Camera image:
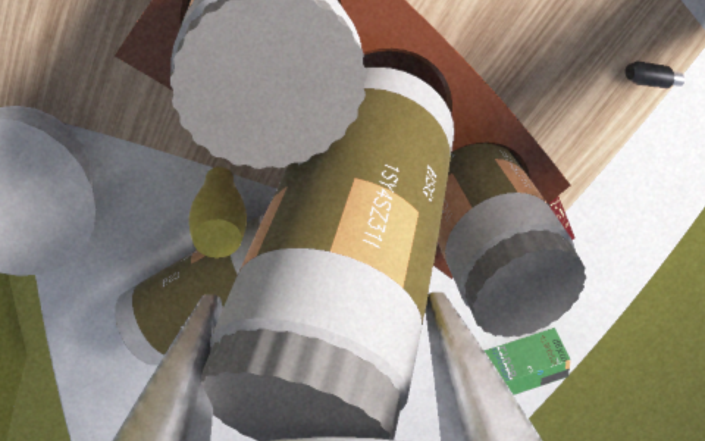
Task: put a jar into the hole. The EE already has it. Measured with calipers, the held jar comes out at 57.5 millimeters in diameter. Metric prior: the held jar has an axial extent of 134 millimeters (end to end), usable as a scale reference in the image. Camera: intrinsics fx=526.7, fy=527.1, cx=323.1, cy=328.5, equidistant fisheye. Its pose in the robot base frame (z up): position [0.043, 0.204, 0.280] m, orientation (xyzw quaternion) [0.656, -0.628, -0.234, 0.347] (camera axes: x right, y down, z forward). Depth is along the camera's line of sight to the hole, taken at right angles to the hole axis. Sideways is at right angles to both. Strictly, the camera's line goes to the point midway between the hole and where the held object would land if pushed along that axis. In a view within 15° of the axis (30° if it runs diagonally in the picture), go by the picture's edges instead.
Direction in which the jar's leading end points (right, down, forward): [0.25, -0.82, 0.51]
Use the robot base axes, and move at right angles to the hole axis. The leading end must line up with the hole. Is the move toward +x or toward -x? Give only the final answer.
-x
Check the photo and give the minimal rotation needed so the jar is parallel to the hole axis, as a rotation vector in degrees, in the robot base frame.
[21, 11, 0]
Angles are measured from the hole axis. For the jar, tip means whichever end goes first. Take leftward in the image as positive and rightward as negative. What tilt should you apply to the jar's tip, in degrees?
24°
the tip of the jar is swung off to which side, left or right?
right
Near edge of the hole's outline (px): [356, 60]
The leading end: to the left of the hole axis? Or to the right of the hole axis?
Left
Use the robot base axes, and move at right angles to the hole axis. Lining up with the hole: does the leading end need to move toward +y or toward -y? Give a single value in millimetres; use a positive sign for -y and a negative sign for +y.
5.0
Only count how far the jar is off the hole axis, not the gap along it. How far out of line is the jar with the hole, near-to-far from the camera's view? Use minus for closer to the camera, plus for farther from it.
-6.2 mm
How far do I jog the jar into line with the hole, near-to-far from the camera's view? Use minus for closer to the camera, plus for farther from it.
+6.2 mm
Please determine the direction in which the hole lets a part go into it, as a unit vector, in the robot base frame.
[0.00, 0.00, -1.00]
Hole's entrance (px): [384, 114]
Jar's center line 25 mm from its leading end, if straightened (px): [399, 154]
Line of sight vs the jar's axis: 36°
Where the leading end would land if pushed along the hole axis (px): [375, 105]
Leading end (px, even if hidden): [385, 124]
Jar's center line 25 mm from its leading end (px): [373, 160]
